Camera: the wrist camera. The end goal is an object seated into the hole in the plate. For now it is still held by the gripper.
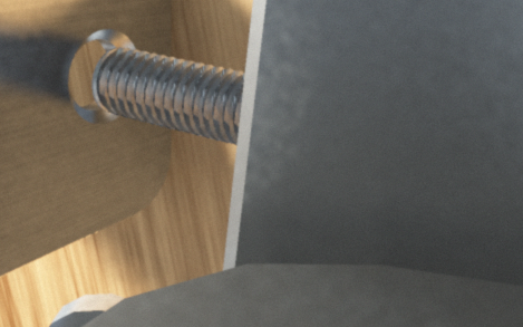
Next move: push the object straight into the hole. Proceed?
Yes. It's lined up and straight, so slide it straight in.
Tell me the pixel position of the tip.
x=115, y=80
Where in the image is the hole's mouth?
x=105, y=77
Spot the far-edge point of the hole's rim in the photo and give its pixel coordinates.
x=130, y=82
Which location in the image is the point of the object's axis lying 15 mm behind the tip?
x=185, y=96
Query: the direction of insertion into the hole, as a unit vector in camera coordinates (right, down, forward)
[-0.90, -0.20, 0.38]
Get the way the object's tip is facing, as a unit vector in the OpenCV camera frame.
[-0.90, -0.21, 0.38]
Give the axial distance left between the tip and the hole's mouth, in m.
0.0024
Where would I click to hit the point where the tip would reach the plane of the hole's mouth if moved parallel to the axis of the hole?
x=105, y=77
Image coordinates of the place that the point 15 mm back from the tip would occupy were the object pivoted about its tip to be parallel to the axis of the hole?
x=185, y=95
